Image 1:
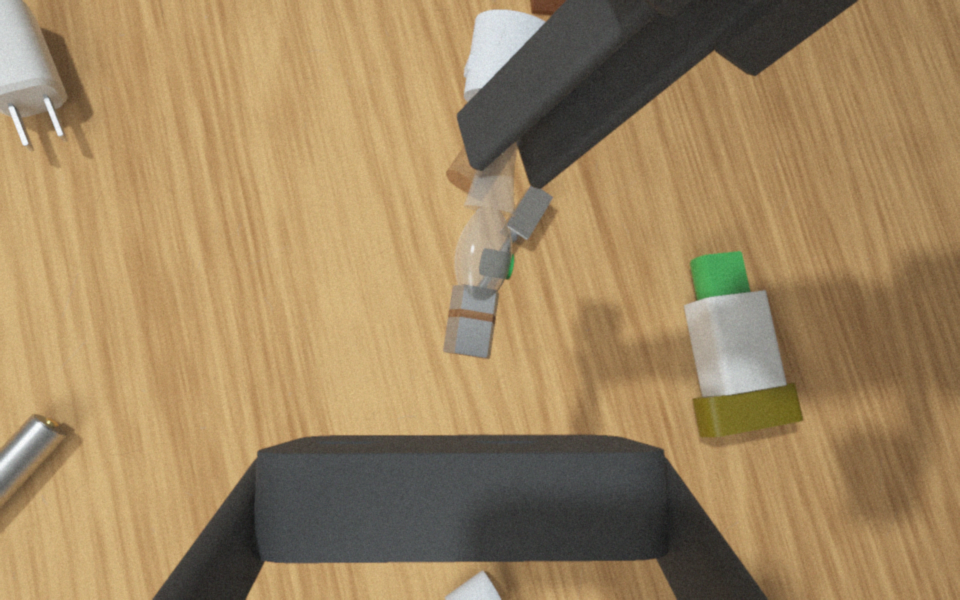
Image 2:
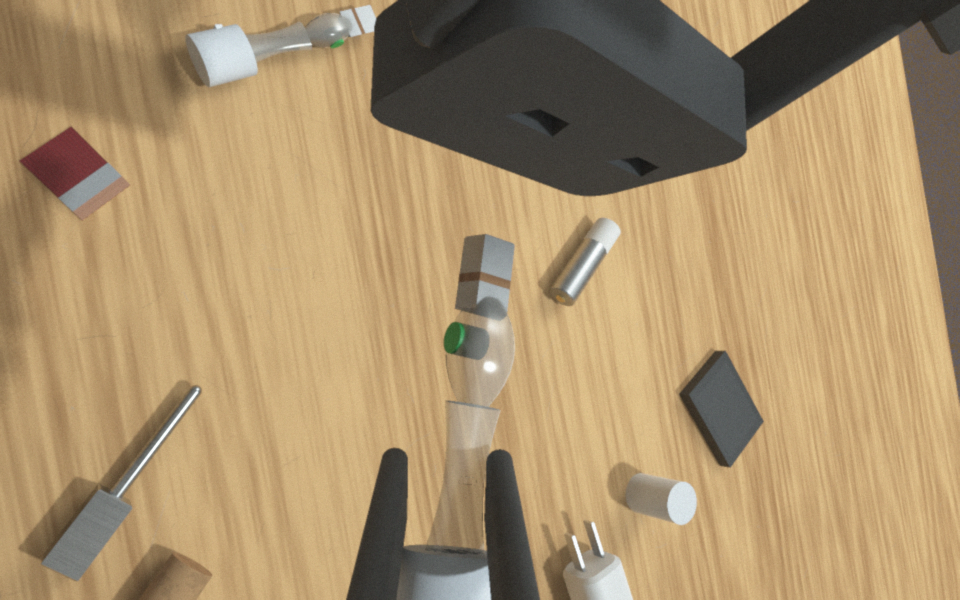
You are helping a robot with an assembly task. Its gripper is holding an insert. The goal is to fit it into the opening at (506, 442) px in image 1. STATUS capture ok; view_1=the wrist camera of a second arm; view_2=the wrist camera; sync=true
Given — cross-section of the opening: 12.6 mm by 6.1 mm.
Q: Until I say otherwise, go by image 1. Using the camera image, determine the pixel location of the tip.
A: [468, 355]

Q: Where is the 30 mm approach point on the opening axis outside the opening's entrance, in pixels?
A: [505, 282]

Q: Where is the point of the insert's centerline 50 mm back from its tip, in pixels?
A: [500, 139]

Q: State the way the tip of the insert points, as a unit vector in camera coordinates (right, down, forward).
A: [-0.14, 0.98, -0.14]

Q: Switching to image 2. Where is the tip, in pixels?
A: [493, 241]

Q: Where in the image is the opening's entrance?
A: [542, 121]

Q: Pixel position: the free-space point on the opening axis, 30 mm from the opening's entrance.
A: [541, 289]

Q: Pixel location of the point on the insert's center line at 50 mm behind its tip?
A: [461, 500]

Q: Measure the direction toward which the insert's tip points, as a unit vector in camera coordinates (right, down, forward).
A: [0.12, -0.96, 0.25]

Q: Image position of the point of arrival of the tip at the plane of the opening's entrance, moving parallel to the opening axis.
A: [494, 159]

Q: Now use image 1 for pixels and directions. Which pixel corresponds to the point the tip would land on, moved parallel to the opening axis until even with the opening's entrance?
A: [468, 435]

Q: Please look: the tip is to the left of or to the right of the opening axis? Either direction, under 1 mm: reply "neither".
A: Left

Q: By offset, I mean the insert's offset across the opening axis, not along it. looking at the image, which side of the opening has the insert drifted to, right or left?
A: left

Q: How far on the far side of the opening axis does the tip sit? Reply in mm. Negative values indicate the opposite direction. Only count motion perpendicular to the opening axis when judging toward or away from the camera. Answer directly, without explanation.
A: 18.5

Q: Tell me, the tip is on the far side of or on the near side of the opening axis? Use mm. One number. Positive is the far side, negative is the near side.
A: 18.5

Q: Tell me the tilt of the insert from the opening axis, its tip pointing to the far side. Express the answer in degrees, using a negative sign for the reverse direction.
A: -0.3

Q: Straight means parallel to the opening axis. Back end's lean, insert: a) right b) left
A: a

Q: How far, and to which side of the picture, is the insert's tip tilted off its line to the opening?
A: 8.2° to the left

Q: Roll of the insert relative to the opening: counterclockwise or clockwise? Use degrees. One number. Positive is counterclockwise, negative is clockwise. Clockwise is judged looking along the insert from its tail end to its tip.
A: 10.5

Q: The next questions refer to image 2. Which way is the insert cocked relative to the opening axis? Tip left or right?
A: Right

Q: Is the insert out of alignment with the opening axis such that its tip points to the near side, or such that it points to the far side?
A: Far side

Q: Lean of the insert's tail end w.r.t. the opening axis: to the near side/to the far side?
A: Near side
